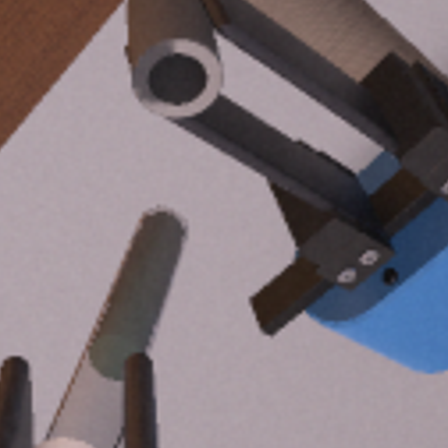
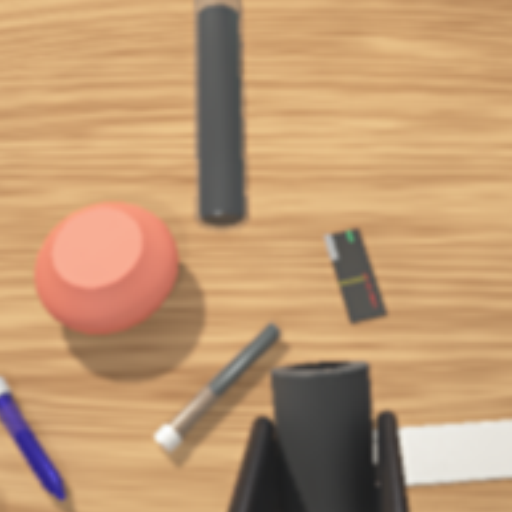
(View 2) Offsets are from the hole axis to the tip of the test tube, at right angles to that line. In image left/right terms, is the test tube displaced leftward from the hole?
Yes
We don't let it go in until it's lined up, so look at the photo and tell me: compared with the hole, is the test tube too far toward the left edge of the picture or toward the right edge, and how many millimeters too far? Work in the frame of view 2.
Toward the left edge, 16 mm
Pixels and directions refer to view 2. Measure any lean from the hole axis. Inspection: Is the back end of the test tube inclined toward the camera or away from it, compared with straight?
The back end is inclined 17° away from the camera.
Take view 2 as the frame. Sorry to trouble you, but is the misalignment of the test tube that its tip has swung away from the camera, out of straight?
No
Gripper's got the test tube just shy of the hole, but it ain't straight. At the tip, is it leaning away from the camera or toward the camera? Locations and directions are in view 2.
Toward
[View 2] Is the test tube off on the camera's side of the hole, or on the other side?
the camera's side
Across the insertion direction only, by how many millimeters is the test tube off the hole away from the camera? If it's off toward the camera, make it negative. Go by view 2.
-6 mm
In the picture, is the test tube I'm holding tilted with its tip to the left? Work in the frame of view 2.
Yes
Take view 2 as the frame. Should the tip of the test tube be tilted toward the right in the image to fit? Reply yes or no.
yes
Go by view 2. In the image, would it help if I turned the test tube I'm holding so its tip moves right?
Yes
